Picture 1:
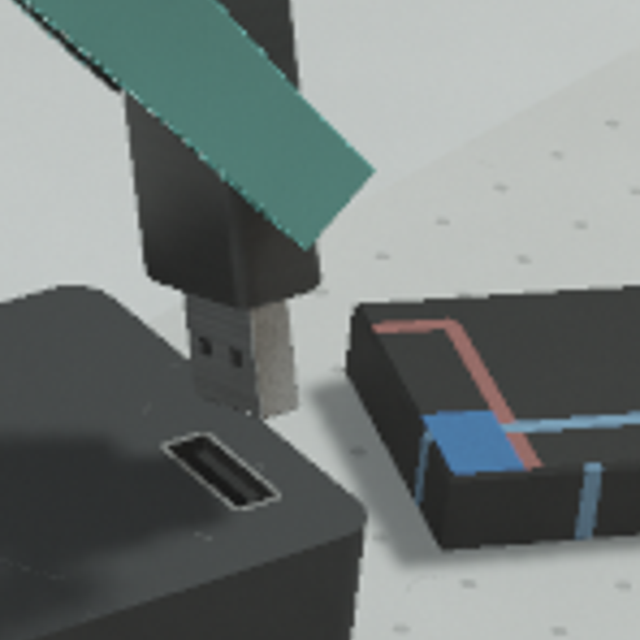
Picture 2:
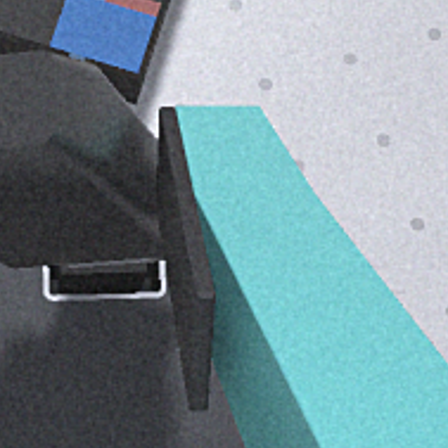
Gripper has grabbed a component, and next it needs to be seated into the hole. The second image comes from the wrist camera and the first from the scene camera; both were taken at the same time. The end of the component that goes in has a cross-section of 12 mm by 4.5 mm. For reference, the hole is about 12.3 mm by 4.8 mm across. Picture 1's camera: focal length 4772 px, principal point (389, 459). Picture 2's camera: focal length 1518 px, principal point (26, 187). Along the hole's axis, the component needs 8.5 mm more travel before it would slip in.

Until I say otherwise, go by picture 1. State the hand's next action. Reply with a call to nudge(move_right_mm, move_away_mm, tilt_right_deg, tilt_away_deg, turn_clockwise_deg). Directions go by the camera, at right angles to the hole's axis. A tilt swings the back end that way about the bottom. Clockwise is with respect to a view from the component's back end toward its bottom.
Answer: nudge(-1.8, 0.6, 12, -14, -2)
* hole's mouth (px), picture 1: (221, 471)
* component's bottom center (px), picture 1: (247, 402)
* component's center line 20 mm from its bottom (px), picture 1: (223, 203)
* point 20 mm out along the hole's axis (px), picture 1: (240, 295)
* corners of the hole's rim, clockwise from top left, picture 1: (165, 446), (204, 434), (278, 496), (237, 509)
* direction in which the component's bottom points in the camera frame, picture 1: [0.10, 0.94, 0.32]
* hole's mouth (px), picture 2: (104, 273)
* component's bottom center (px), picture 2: (122, 243)
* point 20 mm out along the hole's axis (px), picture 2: (114, 222)
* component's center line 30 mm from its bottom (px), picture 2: (33, 166)
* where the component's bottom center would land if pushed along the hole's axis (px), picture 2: (118, 263)
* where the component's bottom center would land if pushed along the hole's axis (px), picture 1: (239, 476)
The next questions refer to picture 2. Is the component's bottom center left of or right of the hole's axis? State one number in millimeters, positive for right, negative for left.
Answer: +1.6
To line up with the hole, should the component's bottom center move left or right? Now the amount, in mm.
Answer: left, 1.6 mm
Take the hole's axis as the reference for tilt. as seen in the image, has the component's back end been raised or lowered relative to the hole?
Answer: it's been lowered.
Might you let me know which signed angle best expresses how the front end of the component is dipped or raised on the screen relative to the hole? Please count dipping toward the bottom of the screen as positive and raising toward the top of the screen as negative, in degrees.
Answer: -2°
